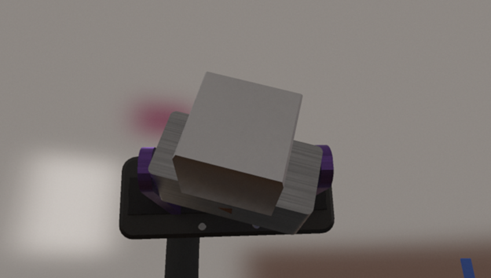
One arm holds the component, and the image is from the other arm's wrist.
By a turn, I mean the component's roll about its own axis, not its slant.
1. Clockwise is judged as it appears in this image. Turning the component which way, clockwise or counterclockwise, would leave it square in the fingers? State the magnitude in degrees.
counterclockwise, 17 deg
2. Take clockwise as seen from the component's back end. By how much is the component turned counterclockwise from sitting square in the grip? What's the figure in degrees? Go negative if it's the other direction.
+17
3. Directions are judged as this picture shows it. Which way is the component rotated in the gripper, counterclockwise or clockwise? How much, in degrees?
clockwise, 17 deg
